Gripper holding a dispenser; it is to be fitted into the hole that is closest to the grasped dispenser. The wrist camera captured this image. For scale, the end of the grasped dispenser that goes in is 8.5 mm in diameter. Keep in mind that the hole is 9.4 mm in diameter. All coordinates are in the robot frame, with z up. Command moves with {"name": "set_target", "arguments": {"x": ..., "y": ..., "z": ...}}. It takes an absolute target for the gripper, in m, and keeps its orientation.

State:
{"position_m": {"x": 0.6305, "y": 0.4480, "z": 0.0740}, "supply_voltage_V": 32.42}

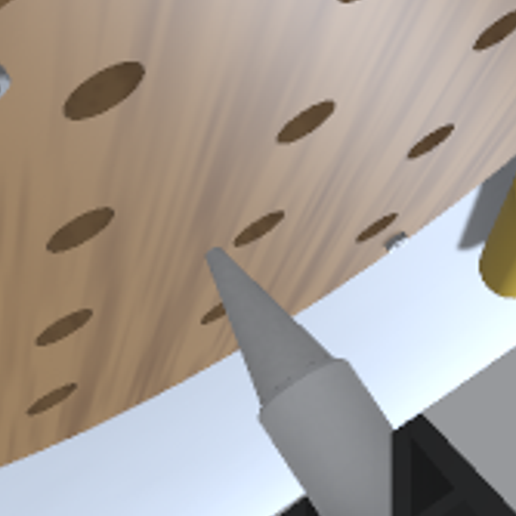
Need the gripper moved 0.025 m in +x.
{"name": "set_target", "arguments": {"x": 0.6555, "y": 0.4480, "z": 0.0740}}
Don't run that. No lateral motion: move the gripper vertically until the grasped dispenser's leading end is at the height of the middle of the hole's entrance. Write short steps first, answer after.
Now at {"x": 0.6305, "y": 0.4480, "z": 0.0740}
Move by {"x": 0.0000, "y": 0.0000, "z": -0.0199}
x: 0.6305 + 0.0000 = 0.6305
y: 0.4480 + 0.0000 = 0.4480
z: 0.0740 - 0.0199 = 0.0541
Answer: {"name": "set_target", "arguments": {"x": 0.6305, "y": 0.4480, "z": 0.0541}}
